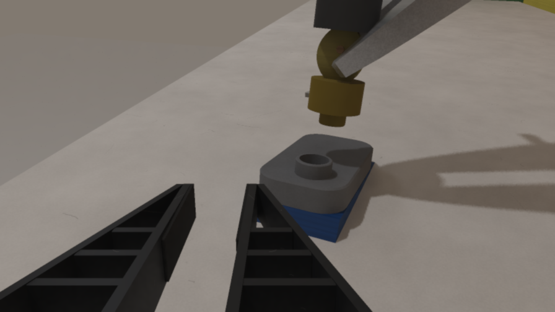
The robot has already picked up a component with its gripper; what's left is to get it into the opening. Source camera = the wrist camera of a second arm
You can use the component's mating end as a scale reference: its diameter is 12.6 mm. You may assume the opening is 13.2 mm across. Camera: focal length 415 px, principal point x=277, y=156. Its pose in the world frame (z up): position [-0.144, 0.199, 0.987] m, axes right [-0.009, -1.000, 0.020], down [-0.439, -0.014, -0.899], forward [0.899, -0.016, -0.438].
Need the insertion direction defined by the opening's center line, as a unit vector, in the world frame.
[-0.11, 0.05, -0.99]
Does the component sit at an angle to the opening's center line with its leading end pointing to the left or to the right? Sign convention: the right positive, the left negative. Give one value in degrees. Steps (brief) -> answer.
Leading end at x=331, y=123
50 mm back along its center line: x=347, y=12
If it were straight, that would be at x=344, y=12
The difference has a component of 3.1 px to the right
At about 2.33 px/mm, that's 3.1 / 2.33 = 1.3 mm
Its tail end leans asin(1.3 / 50) = 1° that way, so its leading end points to the left
=> -1
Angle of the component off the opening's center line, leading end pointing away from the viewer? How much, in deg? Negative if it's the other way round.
-2
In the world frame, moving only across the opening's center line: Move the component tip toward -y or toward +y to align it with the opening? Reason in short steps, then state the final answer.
Move to the right ≈ -6.1 mm, along [-0.15, -0.99, -0.03]
Move away from the viewer ≈ -20.7 mm, along [0.98, -0.15, -0.11]
y: -6.1 × -0.99 + -20.7 × -0.15 = 9.1 mm
=> +y
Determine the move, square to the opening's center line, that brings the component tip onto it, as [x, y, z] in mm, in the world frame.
[-19.4, 9.0, 2.5]
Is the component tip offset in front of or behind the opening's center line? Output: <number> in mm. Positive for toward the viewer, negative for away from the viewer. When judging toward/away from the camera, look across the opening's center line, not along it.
-20.7
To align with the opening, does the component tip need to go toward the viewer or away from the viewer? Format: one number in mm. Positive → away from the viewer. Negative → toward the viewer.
-20.7
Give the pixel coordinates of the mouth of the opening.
x=314, y=159
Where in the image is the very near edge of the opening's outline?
x=313, y=164
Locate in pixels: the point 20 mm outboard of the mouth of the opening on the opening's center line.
x=318, y=114
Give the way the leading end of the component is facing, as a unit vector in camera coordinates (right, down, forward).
[-0.10, 0.95, 0.31]
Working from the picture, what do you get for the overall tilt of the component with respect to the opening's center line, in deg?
3°
